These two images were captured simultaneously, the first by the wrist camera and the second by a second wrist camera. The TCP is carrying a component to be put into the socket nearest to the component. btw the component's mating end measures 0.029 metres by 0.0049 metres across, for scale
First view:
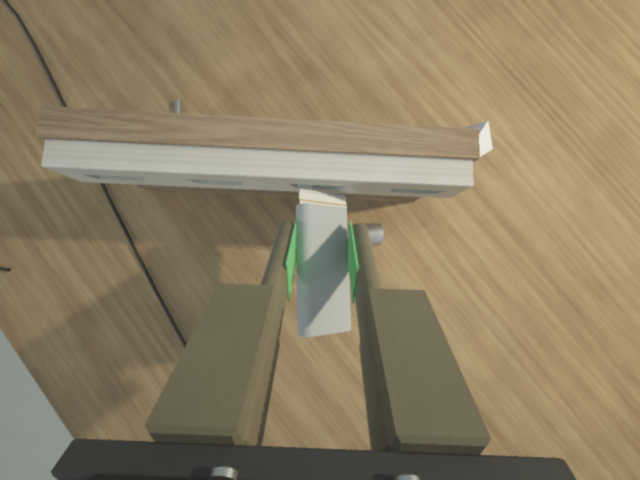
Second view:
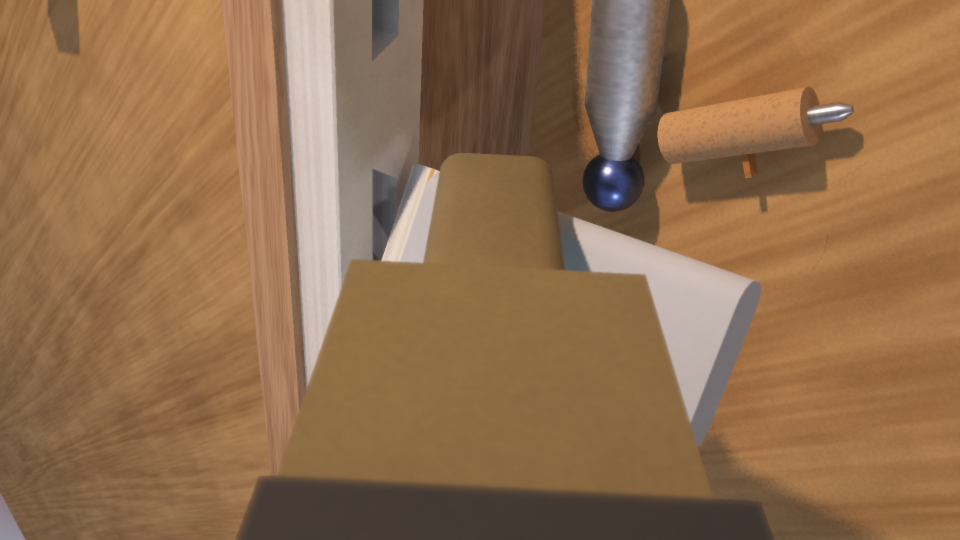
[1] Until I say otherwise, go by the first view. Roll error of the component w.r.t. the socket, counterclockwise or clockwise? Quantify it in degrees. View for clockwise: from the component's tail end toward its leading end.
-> clockwise, 27 degrees

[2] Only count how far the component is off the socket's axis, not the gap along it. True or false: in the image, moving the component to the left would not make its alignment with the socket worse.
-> True

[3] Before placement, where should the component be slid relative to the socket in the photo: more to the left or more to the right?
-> It should be slid more to the left.

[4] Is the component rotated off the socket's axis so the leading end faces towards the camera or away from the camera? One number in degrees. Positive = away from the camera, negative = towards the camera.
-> 1

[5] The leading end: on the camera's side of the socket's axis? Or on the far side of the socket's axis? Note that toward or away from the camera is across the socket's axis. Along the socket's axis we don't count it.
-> far side

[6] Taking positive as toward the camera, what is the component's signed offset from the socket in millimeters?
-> -1.4 mm
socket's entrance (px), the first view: (318,187)
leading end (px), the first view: (321,193)
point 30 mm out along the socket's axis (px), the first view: (316,241)
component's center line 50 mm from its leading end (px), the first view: (323,285)
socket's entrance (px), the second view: (384,234)
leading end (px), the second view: (399,229)
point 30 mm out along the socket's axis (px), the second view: (490,287)
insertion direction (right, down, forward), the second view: [-0.76, -0.38, 0.53]
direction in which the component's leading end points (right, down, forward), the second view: [-0.76, -0.33, 0.57]
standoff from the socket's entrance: 3.2 mm
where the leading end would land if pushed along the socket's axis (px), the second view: (389,224)
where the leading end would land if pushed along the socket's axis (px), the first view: (321,188)
